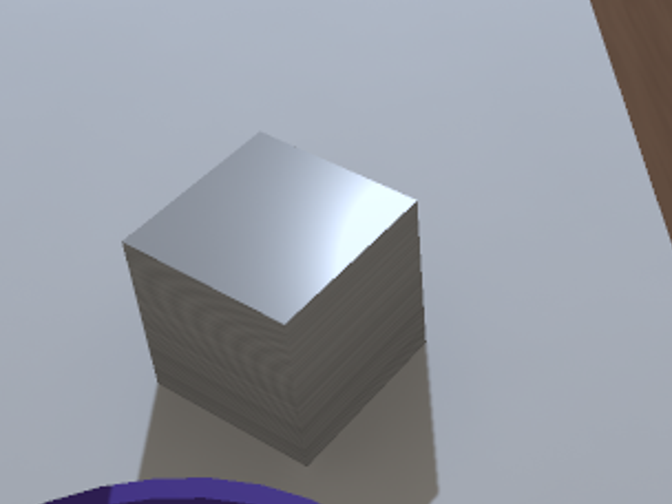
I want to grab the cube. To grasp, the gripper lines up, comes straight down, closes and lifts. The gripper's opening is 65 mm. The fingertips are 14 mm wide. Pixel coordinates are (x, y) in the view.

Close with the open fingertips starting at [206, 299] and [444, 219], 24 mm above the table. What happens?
A finger hits the cube on the way in.
